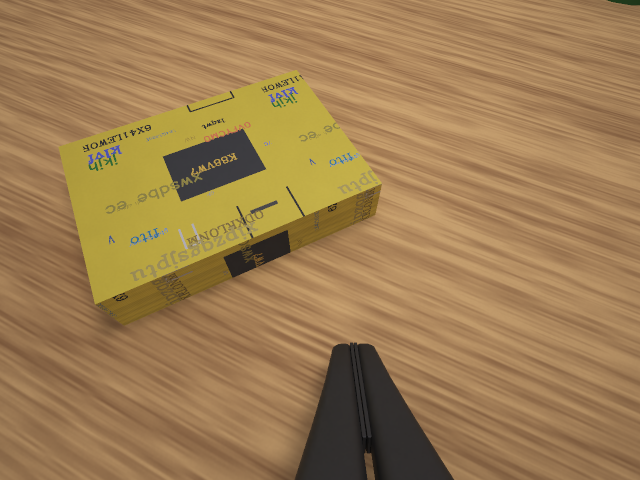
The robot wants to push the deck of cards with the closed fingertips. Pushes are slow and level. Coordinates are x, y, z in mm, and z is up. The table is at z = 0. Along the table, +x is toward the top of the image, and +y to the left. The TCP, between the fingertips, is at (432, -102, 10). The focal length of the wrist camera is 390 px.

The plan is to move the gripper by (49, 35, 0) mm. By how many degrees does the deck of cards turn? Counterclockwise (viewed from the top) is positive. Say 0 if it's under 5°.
0
